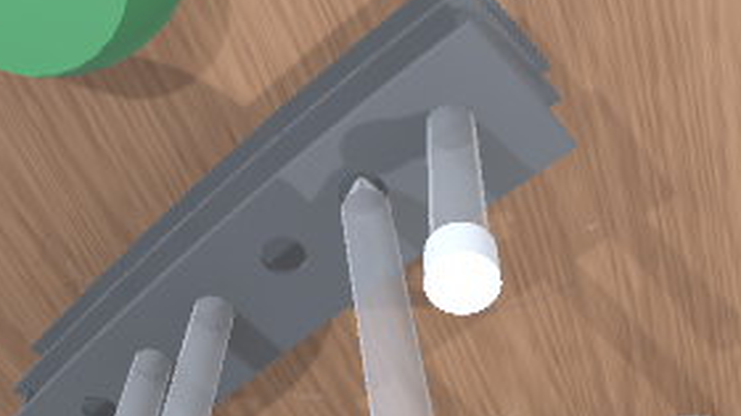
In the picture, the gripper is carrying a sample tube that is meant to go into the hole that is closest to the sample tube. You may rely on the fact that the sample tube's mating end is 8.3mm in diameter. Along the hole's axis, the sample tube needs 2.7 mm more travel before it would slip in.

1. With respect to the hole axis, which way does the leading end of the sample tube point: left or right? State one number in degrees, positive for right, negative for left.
-9

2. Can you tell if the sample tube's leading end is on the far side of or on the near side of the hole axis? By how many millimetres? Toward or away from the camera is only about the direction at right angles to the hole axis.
near side, 4 mm

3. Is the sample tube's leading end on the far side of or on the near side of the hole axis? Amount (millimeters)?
near side, 4 mm

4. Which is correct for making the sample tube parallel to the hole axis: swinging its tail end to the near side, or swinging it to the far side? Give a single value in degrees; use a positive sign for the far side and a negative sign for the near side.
-7

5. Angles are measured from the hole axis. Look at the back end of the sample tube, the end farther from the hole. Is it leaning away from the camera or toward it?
Away

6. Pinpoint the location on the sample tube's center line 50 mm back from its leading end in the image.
(399, 402)

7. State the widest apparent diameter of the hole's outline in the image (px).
49 px

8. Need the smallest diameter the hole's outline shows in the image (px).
42 px

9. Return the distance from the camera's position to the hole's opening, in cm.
16.3 cm

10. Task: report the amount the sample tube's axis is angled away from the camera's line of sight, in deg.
37°

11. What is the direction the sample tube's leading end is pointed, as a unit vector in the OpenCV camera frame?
[-0.16, -0.78, 0.61]

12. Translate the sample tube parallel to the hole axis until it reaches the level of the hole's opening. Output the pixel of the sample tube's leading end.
(362, 175)

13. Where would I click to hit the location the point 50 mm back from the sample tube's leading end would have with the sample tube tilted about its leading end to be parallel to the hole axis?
(343, 371)

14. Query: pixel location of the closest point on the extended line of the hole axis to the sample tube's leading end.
(362, 201)
